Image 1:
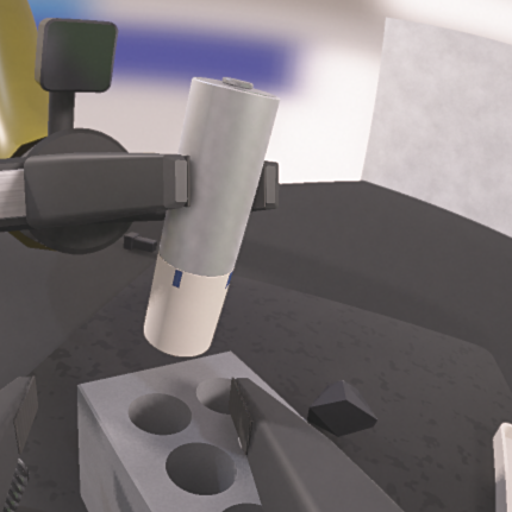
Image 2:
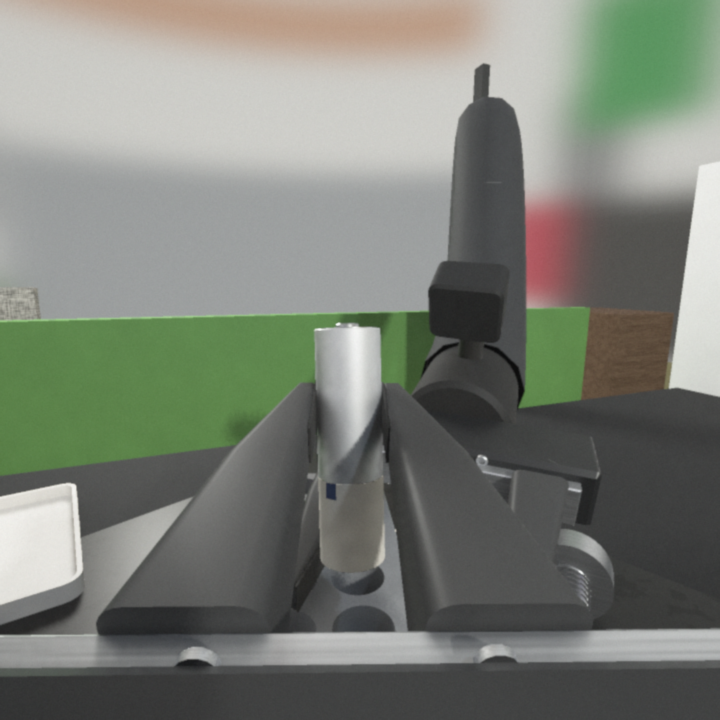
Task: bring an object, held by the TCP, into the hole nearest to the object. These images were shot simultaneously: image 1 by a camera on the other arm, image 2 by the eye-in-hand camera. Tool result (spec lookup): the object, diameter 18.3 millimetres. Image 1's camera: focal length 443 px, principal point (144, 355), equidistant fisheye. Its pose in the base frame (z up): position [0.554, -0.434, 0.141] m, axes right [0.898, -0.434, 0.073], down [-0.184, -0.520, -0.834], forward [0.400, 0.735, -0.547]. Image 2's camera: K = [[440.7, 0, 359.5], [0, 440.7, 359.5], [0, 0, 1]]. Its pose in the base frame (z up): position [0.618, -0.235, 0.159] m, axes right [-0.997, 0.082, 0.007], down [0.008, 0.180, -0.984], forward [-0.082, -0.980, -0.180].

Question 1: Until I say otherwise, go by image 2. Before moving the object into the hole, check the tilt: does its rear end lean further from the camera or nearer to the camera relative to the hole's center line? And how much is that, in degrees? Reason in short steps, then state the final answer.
Lower end at (352, 557)
50 mm back along its center line: (348, 382)
If it were straight, that would be at (353, 386)
The difference has a component of 6.1 px further from the camera
At about 0.86 px/mm, that's 6.1 / 0.86 = 7.1 mm
Its rear end leans asin(7.1 / 50) = 8° that way, so its lower end points nearer to the camera
=> Further, 8°
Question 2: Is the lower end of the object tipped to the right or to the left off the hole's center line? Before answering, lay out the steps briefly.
Lower end at (352, 557)
50 mm back along its center line: (348, 382)
If it were straight, that would be at (353, 386)
The difference has a component of 5.4 px to the left
At about 3.67 px/mm, that's 5.4 / 3.67 = 1.5 mm
Its rear end leans asin(1.5 / 50) = 2° that way, so its lower end points to the right
=> Right
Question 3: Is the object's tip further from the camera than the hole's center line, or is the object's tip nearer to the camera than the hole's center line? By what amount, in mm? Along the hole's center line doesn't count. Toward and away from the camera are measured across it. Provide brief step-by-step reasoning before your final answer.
Image 2: lower end at (352, 557), hole at (363, 628)
Image 1: lower end at (177, 335), hole at (160, 413)
Let g be the gap along the axis, d the offset away from image 2's camera, and s the offset to the right in image 2
s ≈ -3.3 mm
In image 2 it looks 17.3 mm out along the axis: 0.75 g + 0.67 d + 0.01 s = 17.3
In image 1 it looks 21.2 mm out along the axis: 0.76 g - 0.58 d - 0.3 s = 21.2
Solving: g = 25.0 mm, d = -2.1 mm
=> Nearer, 2.1 mm
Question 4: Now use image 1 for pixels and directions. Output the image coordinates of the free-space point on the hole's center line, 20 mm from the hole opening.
(167, 356)
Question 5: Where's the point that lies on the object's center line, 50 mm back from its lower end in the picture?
(221, 152)
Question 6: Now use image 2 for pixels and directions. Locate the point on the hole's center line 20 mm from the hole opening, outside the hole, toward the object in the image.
(364, 568)
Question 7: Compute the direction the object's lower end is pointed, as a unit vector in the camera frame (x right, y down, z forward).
[0.02, 1.00, 0.04]
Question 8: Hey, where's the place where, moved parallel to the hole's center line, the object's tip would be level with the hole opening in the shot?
(352, 633)
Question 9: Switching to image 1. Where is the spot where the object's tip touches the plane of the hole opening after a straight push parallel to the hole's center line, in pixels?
(167, 406)
